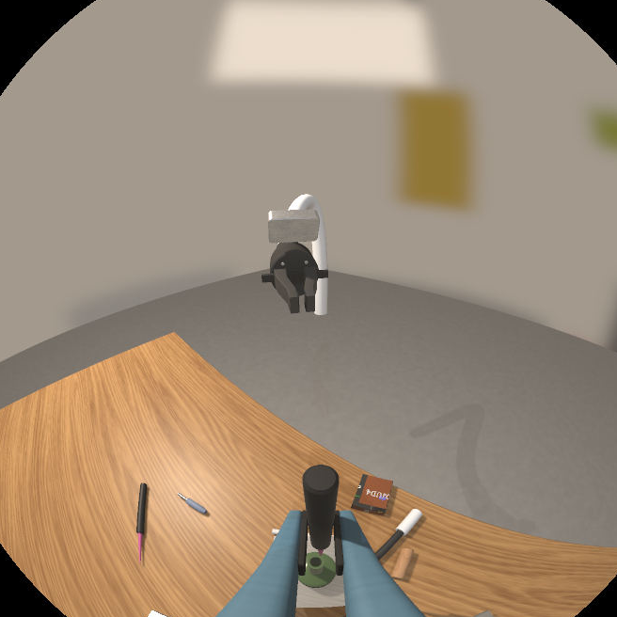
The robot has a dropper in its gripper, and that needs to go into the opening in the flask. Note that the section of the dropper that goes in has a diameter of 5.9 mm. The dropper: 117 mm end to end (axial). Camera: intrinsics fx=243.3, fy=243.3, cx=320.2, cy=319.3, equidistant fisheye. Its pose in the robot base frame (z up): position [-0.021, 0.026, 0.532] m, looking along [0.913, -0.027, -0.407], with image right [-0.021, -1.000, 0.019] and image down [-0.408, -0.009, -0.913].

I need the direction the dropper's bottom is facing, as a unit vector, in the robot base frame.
[0.00, -0.02, -1.00]
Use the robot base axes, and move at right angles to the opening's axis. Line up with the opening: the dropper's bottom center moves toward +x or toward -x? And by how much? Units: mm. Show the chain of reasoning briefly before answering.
Move to the right ≈ -3.1 mm, along [-0.02, -1.00, 0.00]
Move toward the bottom of the picture ≈ 3.2 mm, along [-1.00, 0.02, 0.00]
x: -3.1 × -0.02 + 3.2 × -1.0 = -3.1 mm
Final answer: -x, 3.1 mm
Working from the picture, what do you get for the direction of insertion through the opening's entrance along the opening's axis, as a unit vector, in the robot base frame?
[0.00, 0.00, -1.00]
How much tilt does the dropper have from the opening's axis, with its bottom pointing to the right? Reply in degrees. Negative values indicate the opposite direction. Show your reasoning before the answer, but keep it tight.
Bottom at [320, 555]
50 mm back along its center line: [320, 538]
If it were straight, that would be at [322, 538]
The difference has a component of 2.0 px to the left
At about 2.1 px/mm, that's 2.0 / 2.1 = 1.0 mm
Its upper end leans asin(1.0 / 50) = 1° that way, so its bottom points to the right
Final answer: 1
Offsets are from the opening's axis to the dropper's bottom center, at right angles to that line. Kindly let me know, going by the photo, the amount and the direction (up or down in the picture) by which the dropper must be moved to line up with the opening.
Down, 3.2 mm
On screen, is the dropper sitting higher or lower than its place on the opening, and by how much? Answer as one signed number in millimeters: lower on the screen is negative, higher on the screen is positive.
+3.2 mm
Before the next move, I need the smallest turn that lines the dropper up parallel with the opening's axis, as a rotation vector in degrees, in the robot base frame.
[1, 0, 0]
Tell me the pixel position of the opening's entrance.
[315, 561]
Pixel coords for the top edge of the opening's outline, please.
[315, 557]
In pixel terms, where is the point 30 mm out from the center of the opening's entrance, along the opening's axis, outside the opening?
[315, 555]
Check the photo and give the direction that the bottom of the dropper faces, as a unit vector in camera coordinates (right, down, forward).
[0.00, 0.91, 0.40]
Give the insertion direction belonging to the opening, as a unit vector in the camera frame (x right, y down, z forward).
[-0.02, 0.91, 0.41]
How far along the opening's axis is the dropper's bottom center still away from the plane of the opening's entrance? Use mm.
Unclear when looking along the axis: roughly 1 to 21 mm. A side view would help.
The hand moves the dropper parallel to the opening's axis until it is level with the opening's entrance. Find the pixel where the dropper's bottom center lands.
[320, 558]
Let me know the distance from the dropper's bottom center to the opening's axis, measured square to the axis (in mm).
4.4 mm
